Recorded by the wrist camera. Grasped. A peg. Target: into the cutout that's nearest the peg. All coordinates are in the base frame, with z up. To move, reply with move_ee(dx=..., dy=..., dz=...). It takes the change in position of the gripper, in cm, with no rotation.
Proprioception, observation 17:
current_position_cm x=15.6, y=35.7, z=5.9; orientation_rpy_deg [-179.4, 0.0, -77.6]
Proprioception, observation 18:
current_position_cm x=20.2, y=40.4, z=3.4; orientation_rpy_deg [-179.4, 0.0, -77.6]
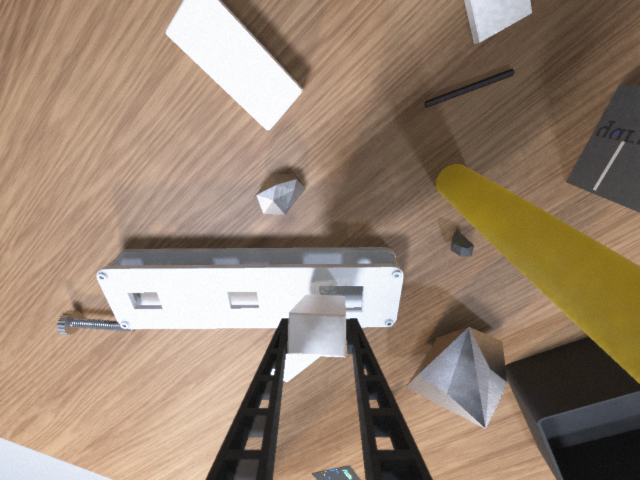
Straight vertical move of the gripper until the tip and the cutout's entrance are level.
move_ee(dx=0.0, dy=0.0, dz=-1.0)
